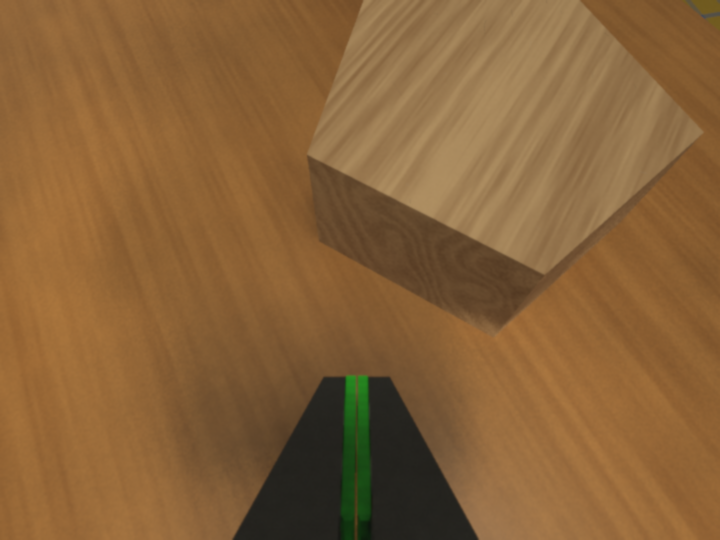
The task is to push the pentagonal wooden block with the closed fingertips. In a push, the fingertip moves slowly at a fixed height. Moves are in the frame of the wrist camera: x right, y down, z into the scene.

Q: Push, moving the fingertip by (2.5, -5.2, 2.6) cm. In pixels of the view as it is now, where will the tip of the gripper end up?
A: (468, 150)

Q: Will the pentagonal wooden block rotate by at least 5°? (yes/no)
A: no
